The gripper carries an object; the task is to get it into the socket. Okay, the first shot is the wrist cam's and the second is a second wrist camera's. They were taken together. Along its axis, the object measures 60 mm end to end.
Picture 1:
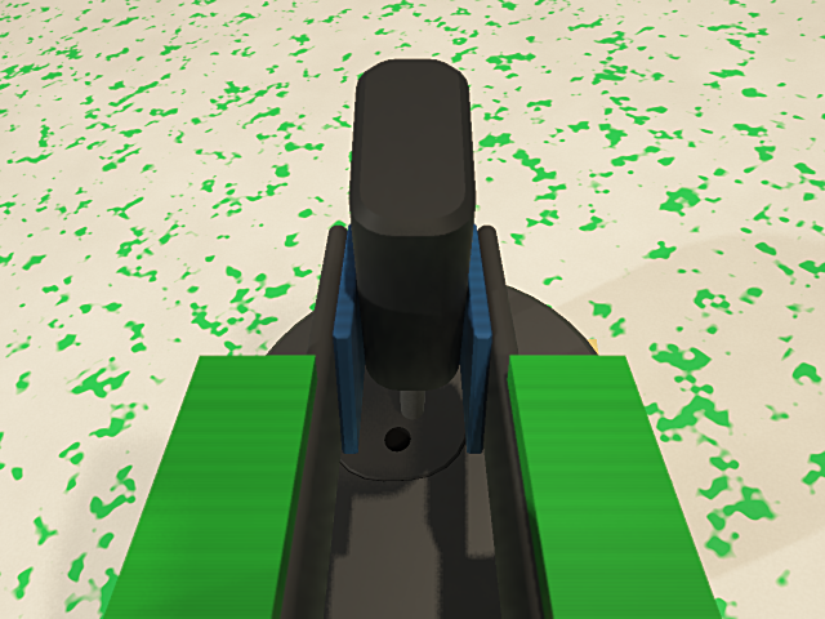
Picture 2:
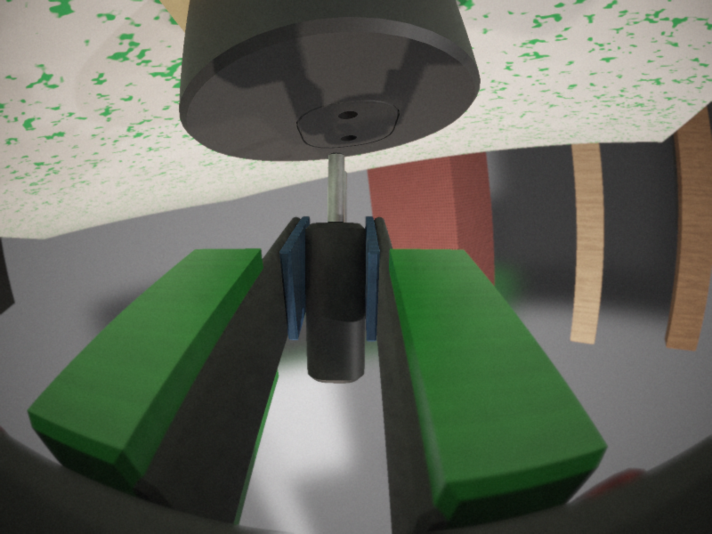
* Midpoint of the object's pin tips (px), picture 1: (412,366)
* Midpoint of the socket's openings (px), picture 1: (398,396)
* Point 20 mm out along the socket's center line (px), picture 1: (383,346)
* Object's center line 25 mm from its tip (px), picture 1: (412,291)
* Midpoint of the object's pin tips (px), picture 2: (338,163)
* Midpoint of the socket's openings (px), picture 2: (348,127)
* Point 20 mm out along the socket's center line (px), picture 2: (356,191)
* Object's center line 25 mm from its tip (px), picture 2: (337,247)
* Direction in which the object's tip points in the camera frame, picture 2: [0.01, -1.00, -0.05]
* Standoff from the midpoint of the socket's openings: 10.6 mm
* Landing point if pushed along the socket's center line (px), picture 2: (334,130)
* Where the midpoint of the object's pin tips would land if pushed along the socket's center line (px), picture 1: (419,391)
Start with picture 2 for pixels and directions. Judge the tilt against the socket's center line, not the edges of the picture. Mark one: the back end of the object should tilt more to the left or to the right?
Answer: right
